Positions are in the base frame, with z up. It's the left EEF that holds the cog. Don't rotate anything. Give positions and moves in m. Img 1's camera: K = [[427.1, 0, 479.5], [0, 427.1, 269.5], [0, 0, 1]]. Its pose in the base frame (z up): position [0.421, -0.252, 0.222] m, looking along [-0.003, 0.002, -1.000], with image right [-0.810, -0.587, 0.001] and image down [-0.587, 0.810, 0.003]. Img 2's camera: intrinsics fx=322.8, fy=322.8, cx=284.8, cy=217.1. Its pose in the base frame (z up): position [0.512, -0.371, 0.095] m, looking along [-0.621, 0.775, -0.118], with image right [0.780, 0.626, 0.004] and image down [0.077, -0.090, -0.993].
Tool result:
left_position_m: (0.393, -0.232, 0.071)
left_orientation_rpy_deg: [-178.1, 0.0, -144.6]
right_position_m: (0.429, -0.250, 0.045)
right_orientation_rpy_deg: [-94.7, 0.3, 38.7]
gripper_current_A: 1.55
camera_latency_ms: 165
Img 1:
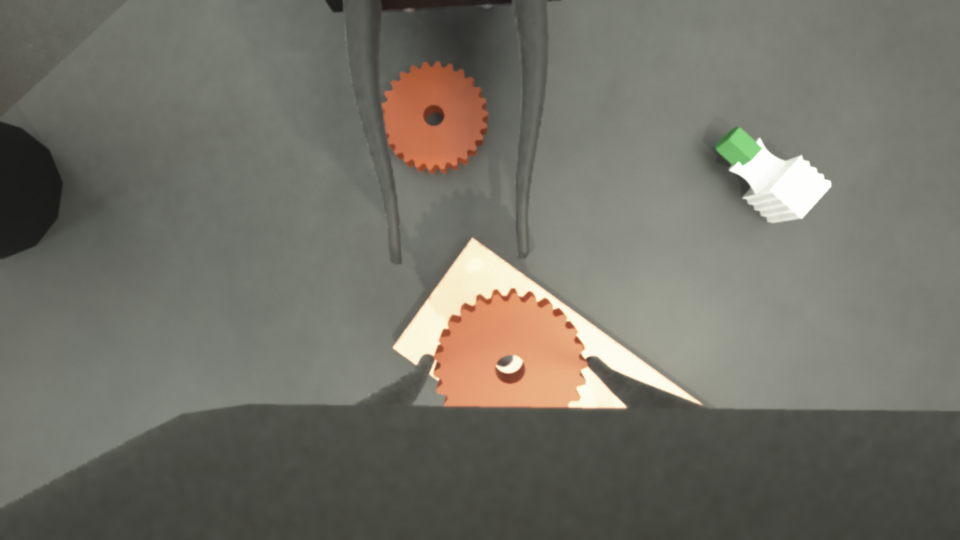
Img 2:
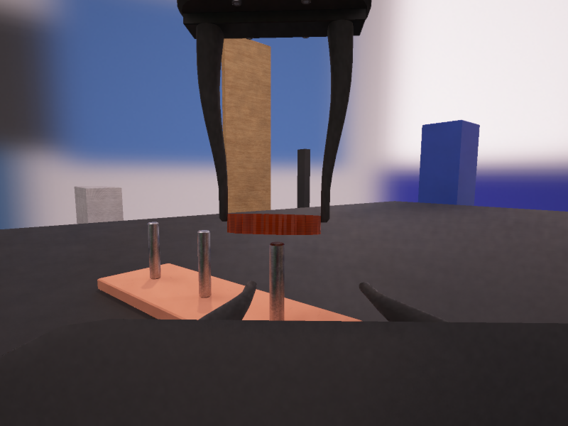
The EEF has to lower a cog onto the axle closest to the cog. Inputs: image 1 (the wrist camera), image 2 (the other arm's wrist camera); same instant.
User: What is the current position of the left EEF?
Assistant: (0.393, -0.232, 0.071)
